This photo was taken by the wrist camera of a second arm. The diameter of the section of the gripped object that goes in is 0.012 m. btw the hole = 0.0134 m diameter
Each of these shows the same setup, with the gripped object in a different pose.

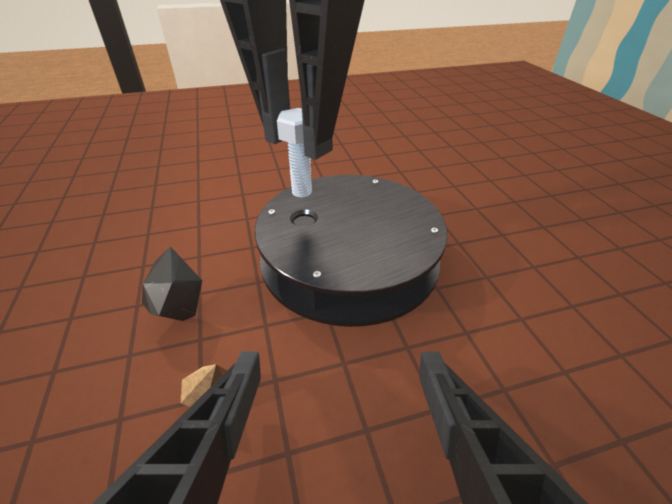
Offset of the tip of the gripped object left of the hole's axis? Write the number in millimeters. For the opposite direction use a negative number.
0

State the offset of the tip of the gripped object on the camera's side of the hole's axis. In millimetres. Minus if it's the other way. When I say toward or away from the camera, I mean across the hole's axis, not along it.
0

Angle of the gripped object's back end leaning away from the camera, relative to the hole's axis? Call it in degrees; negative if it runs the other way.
0

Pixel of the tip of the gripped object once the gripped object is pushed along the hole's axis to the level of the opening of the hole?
(303, 217)

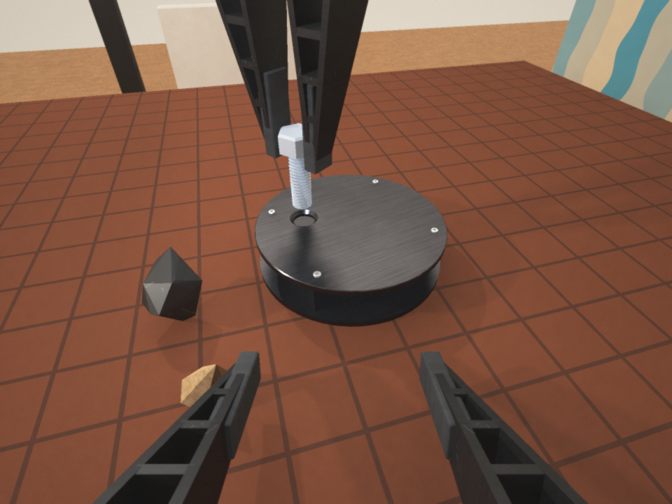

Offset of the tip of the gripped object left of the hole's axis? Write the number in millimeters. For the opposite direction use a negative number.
0

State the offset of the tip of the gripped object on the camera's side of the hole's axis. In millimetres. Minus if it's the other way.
0

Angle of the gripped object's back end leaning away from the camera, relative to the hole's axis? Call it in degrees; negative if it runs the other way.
0

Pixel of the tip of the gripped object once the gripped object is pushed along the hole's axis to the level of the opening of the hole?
(303, 217)

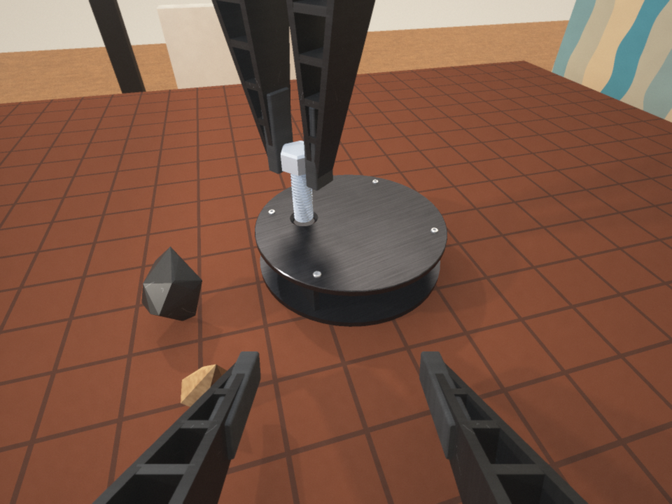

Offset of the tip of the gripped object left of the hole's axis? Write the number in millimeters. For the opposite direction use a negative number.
0

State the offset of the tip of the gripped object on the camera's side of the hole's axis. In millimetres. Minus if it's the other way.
0

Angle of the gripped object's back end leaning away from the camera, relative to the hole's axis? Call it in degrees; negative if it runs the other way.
0

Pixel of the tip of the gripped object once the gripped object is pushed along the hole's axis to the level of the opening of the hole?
(303, 217)

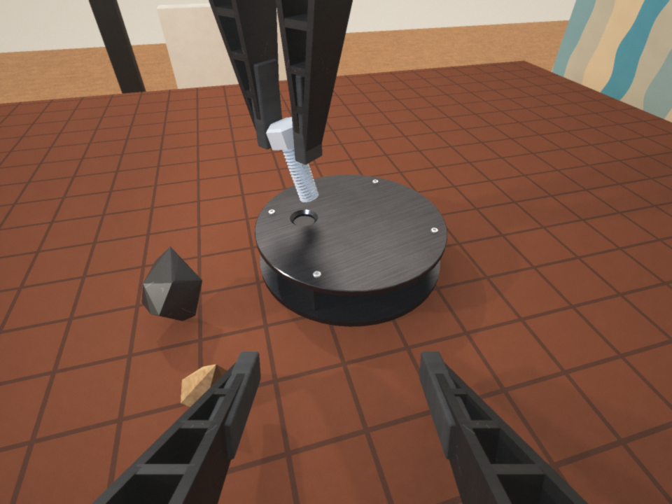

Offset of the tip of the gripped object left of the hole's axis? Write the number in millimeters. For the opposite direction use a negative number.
-4

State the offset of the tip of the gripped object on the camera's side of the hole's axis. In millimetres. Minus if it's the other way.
-2

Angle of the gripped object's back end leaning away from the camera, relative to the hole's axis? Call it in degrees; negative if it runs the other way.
7

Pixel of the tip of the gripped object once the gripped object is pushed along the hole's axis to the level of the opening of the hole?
(310, 215)
